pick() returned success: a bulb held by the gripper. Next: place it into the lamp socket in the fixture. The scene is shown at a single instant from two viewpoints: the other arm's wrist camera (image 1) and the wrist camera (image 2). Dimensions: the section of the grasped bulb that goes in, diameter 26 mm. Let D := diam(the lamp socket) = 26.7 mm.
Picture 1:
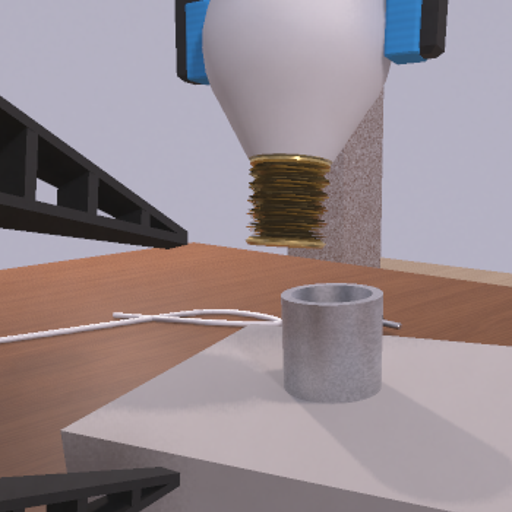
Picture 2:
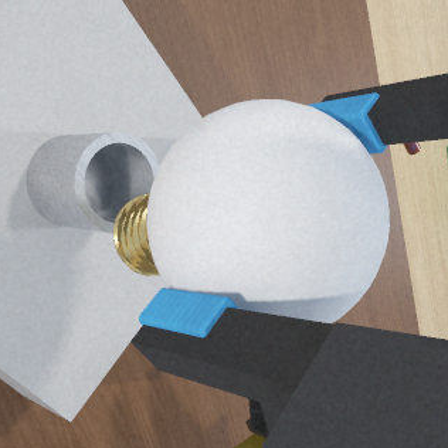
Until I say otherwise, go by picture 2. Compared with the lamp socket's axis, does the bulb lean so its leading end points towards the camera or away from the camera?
Away
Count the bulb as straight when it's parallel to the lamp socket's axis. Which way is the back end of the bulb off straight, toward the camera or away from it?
Toward the camera, by 8°.
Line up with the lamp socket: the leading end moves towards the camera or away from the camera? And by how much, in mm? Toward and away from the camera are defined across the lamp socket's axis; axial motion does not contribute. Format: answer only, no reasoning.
Towards, 1.0 mm
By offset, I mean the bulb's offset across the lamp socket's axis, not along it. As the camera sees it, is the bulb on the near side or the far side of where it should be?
the far side
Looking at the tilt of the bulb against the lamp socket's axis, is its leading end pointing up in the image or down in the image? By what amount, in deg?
Down, 8°
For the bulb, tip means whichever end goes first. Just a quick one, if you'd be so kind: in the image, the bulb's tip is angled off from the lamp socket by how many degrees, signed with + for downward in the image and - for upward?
+8°
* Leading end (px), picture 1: x=285, y=246
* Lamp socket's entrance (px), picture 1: x=331, y=293
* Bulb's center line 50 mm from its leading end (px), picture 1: x=295, y=79
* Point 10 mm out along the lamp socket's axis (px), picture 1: x=331, y=263
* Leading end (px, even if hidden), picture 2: x=149, y=234
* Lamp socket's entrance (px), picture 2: x=120, y=183
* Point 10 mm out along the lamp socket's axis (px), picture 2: x=138, y=184
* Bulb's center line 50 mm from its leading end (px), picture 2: x=245, y=223
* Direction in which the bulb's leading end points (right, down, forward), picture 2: [-0.64, 0.07, 0.77]
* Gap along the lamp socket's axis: 16.8 mm
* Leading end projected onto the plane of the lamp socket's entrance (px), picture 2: x=119, y=230
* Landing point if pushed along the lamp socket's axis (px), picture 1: x=286, y=298
